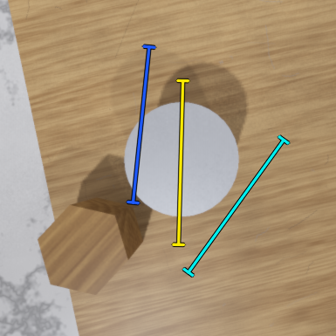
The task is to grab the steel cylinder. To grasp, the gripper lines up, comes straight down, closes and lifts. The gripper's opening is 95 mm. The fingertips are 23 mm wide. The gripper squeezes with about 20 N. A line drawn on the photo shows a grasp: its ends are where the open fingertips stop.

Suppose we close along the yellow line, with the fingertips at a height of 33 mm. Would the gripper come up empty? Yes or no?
No
